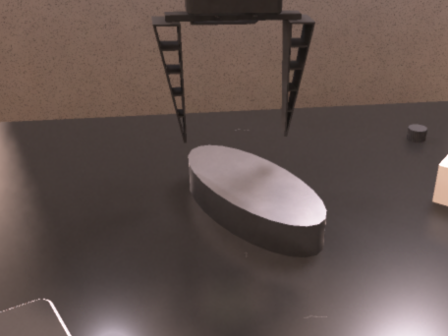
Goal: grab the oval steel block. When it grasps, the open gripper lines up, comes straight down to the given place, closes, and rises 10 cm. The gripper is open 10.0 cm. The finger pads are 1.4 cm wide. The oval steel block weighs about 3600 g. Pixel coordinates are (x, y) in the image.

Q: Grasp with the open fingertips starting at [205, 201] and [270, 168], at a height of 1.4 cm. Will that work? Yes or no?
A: No
